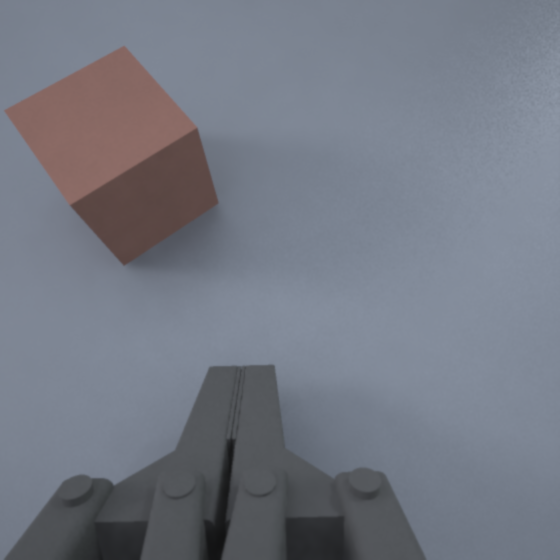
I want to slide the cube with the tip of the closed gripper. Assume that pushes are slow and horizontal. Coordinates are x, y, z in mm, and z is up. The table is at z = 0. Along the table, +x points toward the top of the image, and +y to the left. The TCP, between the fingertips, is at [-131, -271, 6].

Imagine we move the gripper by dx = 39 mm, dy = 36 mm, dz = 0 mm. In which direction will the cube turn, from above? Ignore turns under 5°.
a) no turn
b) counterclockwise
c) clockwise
c
